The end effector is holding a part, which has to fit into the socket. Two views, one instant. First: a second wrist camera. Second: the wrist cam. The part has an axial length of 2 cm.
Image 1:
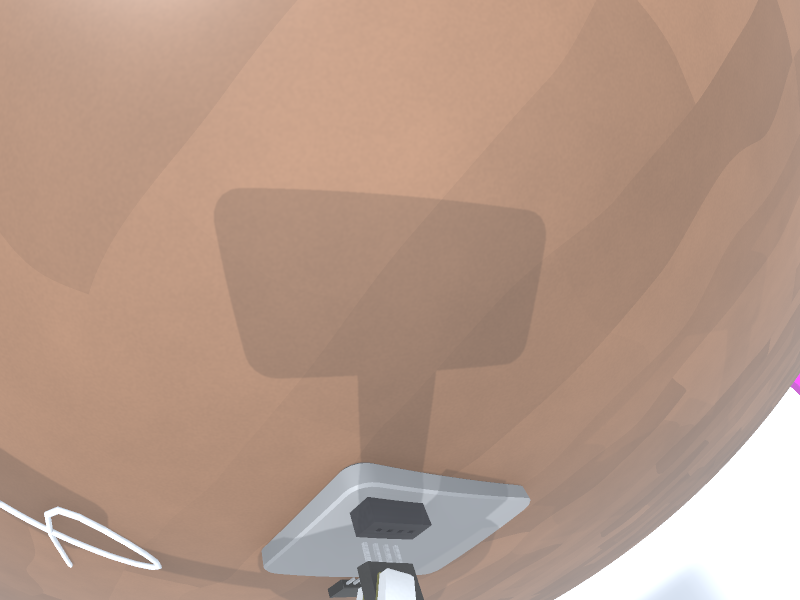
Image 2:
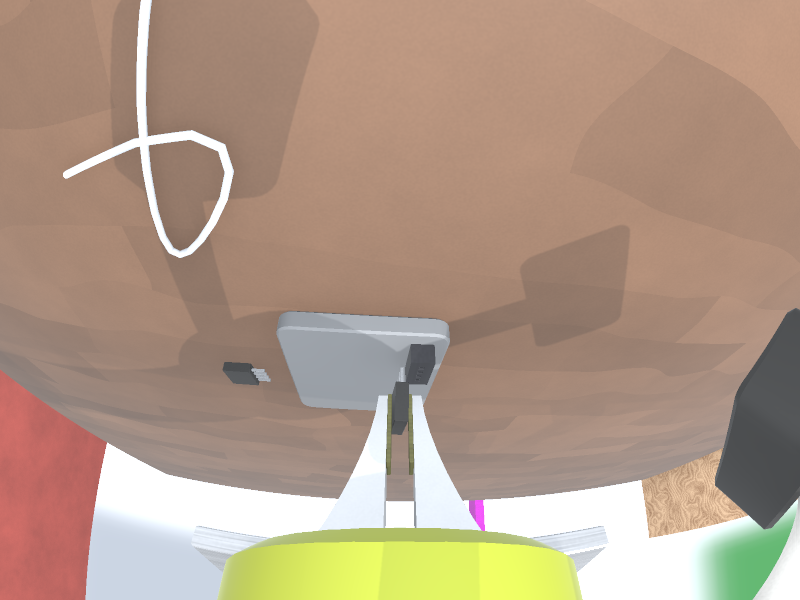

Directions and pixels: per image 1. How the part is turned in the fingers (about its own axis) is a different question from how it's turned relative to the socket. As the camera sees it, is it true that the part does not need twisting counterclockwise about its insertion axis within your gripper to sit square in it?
No
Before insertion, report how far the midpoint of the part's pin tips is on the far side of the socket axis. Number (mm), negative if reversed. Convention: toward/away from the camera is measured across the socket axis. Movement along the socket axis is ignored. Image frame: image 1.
+5.1
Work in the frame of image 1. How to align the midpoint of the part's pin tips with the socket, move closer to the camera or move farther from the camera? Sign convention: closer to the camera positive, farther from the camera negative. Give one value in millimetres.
+5.1
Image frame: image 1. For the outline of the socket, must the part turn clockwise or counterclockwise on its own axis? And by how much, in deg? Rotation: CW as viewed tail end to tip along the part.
2.1° counterclockwise
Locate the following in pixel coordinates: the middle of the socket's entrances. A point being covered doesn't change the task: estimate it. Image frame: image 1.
(395, 531)
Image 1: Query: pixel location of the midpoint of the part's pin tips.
(380, 544)
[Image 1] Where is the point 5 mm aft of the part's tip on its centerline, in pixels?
(384, 561)
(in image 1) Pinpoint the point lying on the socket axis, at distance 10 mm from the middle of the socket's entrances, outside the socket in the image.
(407, 565)
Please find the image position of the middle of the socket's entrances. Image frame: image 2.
(419, 374)
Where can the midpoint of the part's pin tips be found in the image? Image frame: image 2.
(400, 374)
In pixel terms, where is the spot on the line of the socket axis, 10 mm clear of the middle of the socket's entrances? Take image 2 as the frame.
(420, 400)
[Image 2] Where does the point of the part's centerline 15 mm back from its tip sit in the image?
(398, 413)
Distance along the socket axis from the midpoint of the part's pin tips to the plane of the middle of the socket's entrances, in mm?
0.4 mm
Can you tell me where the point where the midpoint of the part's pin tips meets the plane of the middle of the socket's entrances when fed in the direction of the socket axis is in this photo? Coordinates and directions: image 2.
(400, 373)
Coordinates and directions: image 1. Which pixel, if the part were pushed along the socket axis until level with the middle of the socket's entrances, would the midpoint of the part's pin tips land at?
(379, 543)
